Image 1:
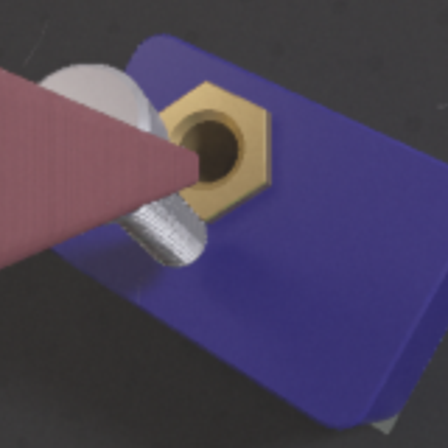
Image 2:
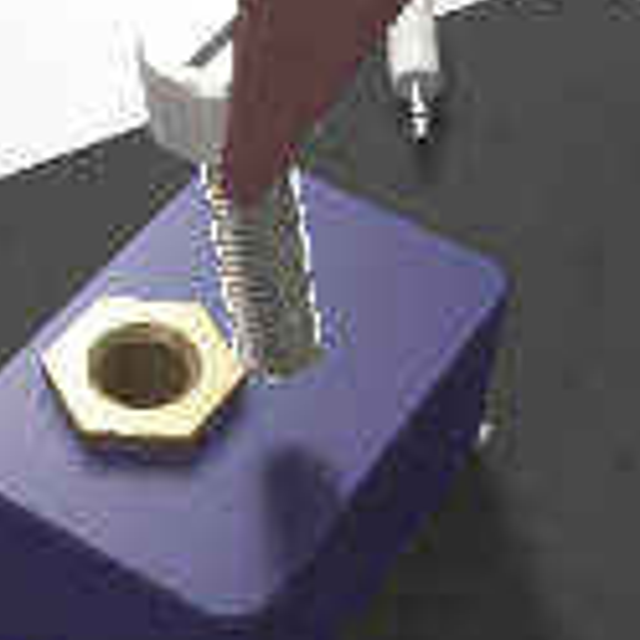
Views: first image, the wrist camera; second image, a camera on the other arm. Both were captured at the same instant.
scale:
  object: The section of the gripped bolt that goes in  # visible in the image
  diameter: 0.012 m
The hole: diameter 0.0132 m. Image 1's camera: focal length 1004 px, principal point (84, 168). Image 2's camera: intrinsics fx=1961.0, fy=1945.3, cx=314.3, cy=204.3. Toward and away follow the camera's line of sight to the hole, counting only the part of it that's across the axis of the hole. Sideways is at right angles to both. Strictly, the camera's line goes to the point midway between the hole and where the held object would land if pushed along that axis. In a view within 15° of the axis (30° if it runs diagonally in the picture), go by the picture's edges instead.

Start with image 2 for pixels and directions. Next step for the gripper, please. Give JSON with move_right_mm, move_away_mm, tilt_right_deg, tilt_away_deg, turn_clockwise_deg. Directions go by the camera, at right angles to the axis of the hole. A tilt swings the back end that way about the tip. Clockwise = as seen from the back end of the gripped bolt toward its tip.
{"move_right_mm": -18.8, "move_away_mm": 3.2, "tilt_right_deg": 10, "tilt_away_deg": -5, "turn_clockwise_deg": 0}
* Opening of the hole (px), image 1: (204, 149)
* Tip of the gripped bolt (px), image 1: (178, 238)
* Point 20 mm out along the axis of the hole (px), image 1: (167, 128)
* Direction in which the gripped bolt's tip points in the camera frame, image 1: [0.36, 0.36, 0.86]
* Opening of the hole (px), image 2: (143, 365)
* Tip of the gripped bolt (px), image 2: (279, 354)
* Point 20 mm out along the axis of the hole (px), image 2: (145, 267)
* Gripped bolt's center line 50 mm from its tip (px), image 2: (231, 62)
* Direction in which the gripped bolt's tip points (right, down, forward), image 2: [0.11, 0.77, 0.63]
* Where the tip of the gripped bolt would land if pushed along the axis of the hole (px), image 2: (276, 387)
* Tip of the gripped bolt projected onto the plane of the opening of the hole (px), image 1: (191, 243)

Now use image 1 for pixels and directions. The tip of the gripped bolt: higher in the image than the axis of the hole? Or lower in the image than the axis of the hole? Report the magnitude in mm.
Lower, 18.2 mm

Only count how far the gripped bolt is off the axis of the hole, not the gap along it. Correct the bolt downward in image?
No
